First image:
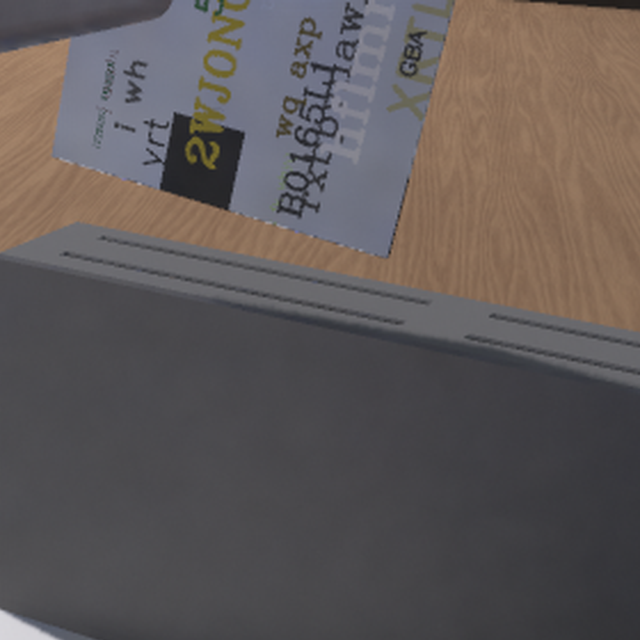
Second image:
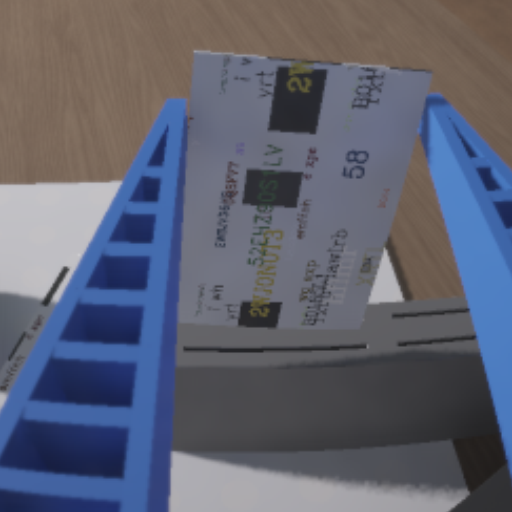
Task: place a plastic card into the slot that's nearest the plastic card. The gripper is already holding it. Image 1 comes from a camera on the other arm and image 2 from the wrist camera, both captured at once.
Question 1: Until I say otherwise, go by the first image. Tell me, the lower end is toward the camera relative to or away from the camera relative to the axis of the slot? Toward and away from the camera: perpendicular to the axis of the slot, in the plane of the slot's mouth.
away
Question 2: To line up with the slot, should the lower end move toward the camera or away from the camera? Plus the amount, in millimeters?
toward, 2 mm
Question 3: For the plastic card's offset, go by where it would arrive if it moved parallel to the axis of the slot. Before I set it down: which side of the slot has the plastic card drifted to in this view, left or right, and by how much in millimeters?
Left, 2 millimeters
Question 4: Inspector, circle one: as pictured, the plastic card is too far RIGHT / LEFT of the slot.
Left
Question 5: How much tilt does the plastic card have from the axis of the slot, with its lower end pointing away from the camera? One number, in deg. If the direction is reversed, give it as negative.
-3.1
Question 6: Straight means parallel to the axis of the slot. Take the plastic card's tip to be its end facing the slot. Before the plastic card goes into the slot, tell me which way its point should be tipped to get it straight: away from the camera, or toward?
Away
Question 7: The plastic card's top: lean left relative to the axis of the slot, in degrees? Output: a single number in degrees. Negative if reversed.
-8.4
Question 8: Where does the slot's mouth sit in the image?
(225, 286)
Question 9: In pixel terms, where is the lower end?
(213, 206)
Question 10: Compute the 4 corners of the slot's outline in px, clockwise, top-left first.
(68, 255), (73, 253), (396, 320), (392, 322)
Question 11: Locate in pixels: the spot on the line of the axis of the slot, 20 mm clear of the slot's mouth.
(234, 147)
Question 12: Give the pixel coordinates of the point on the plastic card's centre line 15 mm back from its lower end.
(235, 100)
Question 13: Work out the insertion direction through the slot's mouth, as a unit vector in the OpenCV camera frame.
[-0.06, 0.89, 0.46]
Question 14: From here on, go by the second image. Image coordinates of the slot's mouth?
(276, 349)
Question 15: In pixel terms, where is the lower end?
(267, 327)
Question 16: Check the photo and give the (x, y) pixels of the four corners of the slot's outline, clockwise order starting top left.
(188, 347), (363, 344), (363, 347), (188, 350)
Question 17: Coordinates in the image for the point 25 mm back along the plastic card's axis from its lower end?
(279, 265)
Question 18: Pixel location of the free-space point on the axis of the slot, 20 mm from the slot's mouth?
(279, 310)
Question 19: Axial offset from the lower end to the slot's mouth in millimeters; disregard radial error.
11 mm
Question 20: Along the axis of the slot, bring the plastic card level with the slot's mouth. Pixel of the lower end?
(266, 347)
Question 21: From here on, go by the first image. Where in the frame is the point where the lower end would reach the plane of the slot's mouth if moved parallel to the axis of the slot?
(209, 281)
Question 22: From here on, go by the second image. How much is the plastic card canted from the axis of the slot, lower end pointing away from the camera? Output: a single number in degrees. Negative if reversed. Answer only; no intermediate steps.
-6.9
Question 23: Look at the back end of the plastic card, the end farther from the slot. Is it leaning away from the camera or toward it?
Away
